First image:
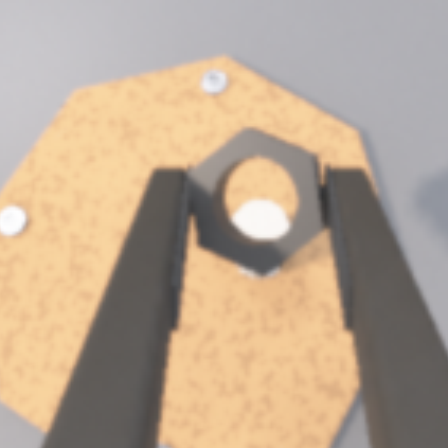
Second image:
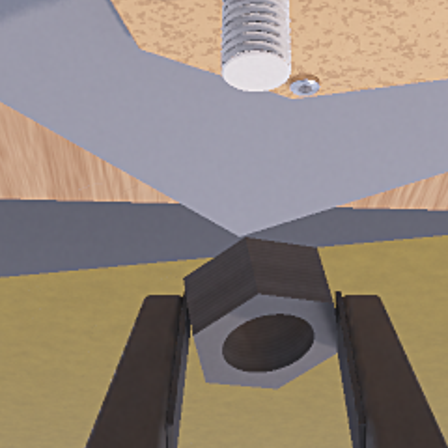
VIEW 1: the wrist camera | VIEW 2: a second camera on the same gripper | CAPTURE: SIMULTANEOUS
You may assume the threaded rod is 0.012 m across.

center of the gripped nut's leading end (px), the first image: (265, 197)
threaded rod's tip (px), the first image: (260, 228)
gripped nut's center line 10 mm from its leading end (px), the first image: (254, 201)
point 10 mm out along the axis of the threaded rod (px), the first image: (261, 216)
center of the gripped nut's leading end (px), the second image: (254, 285)
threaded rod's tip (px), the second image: (255, 74)
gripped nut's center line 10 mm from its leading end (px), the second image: (268, 342)
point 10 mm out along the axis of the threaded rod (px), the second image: (256, 125)
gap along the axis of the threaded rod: 39 mm
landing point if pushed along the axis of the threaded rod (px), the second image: (254, 62)
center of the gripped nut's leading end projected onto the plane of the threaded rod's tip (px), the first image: (261, 245)
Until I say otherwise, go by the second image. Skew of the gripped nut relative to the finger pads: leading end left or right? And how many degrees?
left, 10 degrees
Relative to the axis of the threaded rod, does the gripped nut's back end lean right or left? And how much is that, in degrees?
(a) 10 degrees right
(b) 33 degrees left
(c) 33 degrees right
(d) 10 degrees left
a
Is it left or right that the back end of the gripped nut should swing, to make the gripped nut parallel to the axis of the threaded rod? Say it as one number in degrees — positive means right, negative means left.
-10
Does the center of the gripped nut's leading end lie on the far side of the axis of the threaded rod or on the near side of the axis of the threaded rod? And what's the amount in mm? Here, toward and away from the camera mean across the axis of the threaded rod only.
near side, 3 mm
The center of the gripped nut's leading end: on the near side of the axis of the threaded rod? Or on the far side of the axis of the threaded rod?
near side
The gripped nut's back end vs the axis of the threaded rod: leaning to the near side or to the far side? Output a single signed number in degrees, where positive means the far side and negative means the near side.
-17
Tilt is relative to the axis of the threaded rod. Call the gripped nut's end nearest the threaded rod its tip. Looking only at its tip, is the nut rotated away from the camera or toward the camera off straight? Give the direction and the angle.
Away from the camera, 17°
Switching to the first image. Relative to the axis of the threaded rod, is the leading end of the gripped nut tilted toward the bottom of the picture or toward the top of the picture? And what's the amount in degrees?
up, 17 degrees
